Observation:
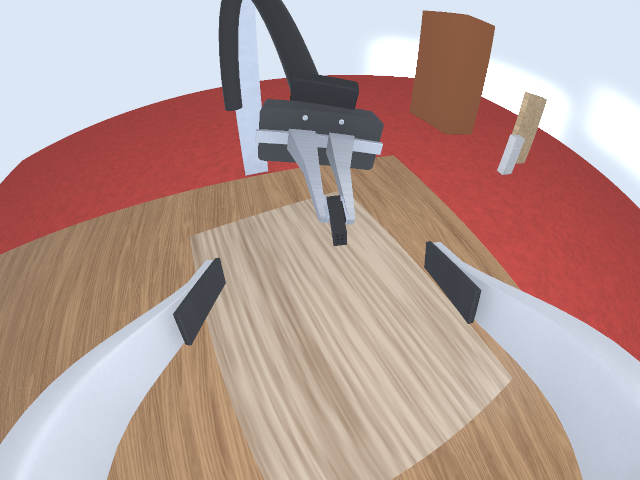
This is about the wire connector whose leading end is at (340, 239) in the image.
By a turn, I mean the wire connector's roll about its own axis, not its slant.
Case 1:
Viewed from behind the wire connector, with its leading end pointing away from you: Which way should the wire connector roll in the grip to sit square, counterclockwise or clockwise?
Counterclockwise

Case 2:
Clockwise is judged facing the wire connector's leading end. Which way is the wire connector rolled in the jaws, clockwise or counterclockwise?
Counterclockwise

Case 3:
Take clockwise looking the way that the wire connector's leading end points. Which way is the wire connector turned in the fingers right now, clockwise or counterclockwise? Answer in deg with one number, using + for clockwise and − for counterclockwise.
14

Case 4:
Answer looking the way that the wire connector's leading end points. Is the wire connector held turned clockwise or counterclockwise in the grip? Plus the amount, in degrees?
14 deg clockwise
